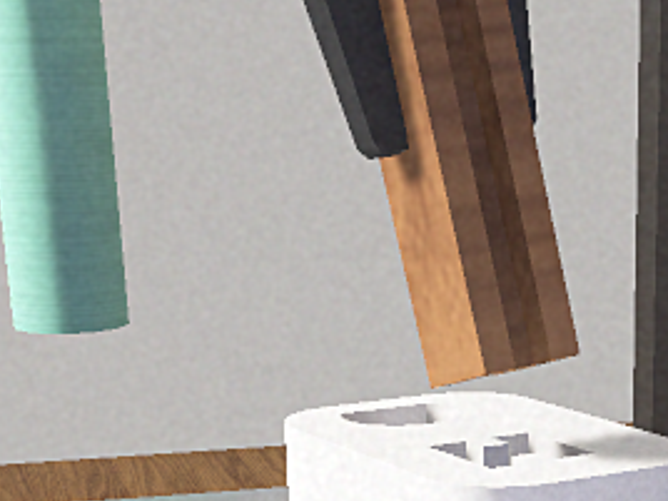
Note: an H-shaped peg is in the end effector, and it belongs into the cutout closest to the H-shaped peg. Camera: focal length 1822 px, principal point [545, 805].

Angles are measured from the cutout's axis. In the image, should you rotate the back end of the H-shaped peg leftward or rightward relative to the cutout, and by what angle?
Rightward, 12°
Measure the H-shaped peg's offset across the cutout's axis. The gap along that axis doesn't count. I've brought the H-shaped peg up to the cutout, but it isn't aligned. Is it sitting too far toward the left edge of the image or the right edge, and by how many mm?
The left edge, 0.6 mm
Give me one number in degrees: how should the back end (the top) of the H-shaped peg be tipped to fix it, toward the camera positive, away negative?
+11°
